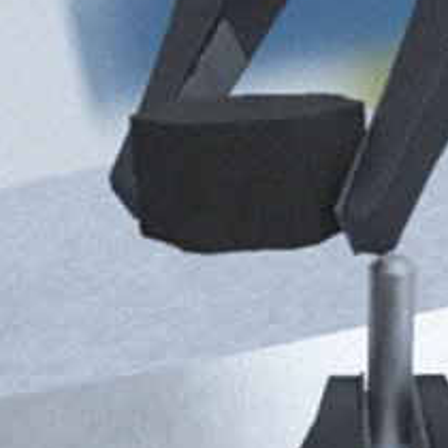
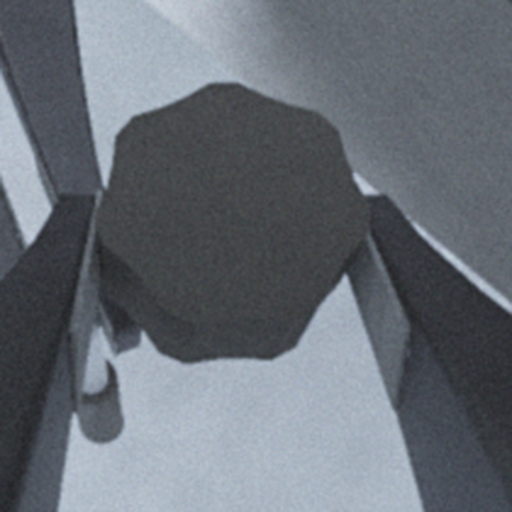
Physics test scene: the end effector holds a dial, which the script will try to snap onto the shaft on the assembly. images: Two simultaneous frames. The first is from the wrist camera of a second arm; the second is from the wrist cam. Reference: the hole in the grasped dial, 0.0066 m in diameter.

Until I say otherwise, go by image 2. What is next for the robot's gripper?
Shift the dial 2.01 cm to the left. Then guide it straight on.
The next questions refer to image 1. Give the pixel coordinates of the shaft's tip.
x=392, y=257
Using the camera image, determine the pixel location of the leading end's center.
x=253, y=221
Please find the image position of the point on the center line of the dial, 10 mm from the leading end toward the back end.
x=249, y=150
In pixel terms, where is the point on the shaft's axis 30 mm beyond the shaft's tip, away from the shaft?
x=393, y=22
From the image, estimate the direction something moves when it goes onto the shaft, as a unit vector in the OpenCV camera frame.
[0.02, 0.97, 0.23]
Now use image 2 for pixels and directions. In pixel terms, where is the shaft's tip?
x=65, y=263
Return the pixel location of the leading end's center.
x=220, y=252
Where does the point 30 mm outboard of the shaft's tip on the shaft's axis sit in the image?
x=42, y=158
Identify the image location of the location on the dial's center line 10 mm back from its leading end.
x=228, y=220
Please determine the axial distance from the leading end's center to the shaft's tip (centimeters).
0.29
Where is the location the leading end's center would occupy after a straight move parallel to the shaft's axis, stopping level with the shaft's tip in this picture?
x=219, y=261
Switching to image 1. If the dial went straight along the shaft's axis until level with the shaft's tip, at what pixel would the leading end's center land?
x=254, y=242
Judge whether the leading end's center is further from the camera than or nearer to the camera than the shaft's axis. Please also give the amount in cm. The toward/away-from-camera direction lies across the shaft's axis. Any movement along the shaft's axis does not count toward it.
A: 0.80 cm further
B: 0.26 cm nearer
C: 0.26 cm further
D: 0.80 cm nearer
A
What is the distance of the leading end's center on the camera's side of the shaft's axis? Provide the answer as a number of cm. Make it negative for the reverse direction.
-0.80
